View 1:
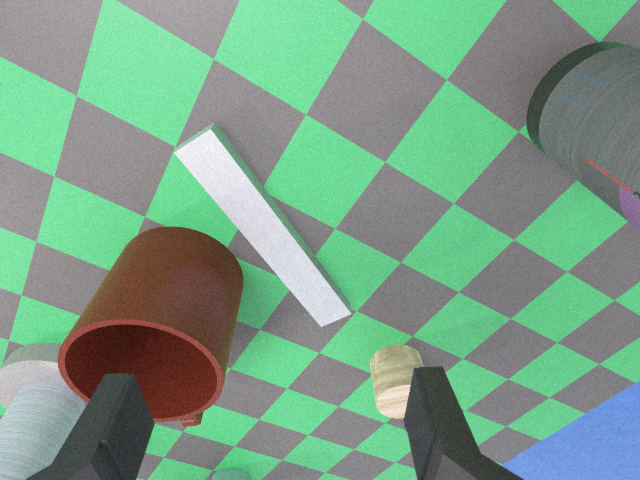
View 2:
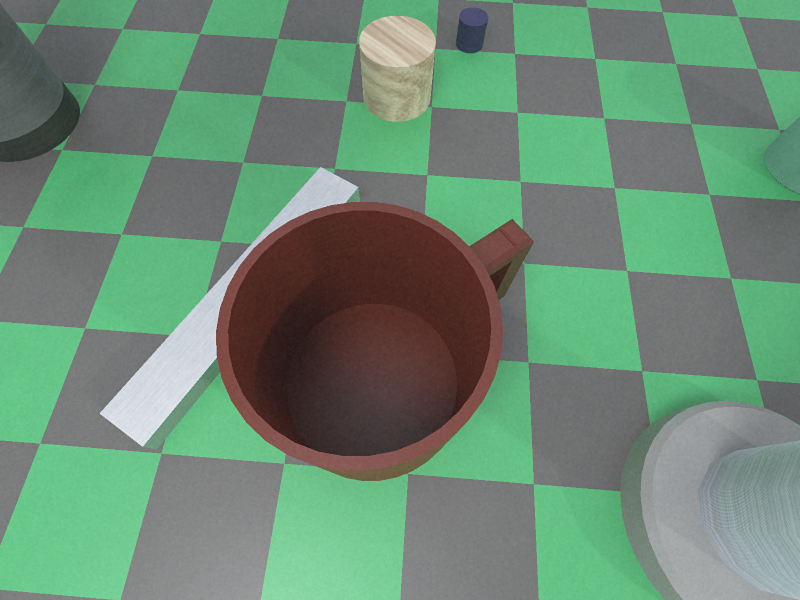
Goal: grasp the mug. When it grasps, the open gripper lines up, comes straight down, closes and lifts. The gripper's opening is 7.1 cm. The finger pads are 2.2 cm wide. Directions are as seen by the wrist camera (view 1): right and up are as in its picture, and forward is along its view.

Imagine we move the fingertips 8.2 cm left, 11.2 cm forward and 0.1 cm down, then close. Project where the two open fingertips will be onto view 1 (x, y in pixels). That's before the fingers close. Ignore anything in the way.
(84, 320) and (215, 317)

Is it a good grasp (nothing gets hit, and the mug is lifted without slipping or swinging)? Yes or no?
No

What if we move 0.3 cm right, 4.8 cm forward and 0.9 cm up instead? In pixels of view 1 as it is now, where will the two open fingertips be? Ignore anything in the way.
(207, 328) and (390, 324)

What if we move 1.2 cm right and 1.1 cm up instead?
(191, 358) and (453, 353)

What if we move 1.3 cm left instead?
(95, 397) and (358, 391)

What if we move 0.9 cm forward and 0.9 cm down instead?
(158, 419) and (402, 413)

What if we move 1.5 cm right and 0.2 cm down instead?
(203, 405) and (464, 399)

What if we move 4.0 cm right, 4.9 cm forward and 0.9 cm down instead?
(302, 372) and (483, 368)
